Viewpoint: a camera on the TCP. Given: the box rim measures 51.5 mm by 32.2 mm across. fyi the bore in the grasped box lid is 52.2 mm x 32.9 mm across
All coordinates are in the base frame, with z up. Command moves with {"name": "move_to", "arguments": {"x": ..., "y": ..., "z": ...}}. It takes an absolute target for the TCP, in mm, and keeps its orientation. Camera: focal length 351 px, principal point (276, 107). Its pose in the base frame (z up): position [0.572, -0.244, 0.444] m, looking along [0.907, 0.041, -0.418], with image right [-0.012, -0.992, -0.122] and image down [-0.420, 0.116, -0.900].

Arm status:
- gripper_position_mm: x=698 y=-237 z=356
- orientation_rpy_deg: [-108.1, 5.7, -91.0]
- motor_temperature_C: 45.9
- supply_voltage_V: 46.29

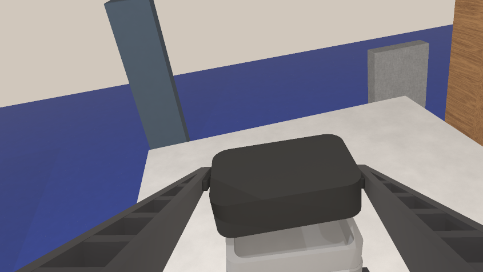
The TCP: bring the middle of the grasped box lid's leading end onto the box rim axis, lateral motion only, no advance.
{"name": "move_to", "arguments": {"x": 689, "y": -239, "z": 356}}
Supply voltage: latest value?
46.29 V
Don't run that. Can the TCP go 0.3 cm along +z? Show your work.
Now at x=698 y=-237 z=356
Move by x=0 y=0 z=3
x: 698 + 0 = 698
y: -237 + 0 = -237
z: 356 + 3 = 359
So: {"name": "move_to", "arguments": {"x": 698, "y": -237, "z": 359}}
